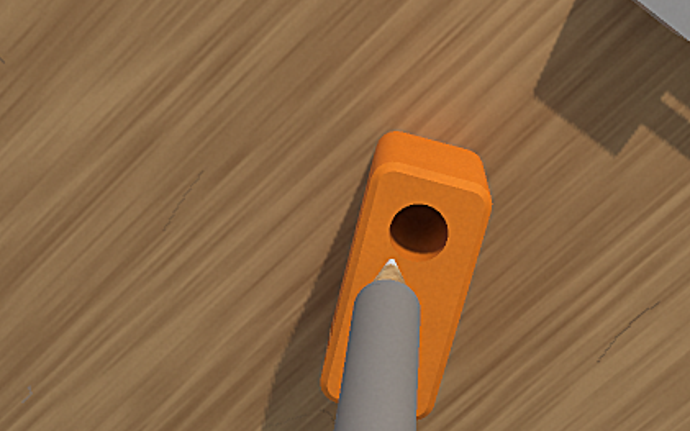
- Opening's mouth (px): (418, 233)
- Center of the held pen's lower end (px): (391, 261)
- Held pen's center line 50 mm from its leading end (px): (377, 406)
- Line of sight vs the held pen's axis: 22°
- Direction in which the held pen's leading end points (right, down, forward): [0.01, -0.49, 0.87]
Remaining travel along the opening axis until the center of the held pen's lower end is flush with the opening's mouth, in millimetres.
Can't tell exactly from nearly end-on: probably 13 to 37 mm. A side view would settle it.
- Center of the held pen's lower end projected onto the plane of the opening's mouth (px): (394, 215)
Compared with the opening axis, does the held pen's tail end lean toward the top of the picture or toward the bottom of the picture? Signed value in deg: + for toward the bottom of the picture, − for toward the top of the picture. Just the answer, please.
6
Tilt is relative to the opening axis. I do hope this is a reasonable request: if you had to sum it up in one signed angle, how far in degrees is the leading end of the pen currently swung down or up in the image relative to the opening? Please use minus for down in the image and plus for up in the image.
+6°
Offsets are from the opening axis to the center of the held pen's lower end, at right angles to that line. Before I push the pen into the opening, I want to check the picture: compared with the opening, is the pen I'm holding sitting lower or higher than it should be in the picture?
higher
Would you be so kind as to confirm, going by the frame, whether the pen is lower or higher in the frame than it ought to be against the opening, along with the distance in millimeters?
Higher, 3.4 mm
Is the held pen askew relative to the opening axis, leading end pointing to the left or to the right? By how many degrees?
Right, 1°
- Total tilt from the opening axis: 6°
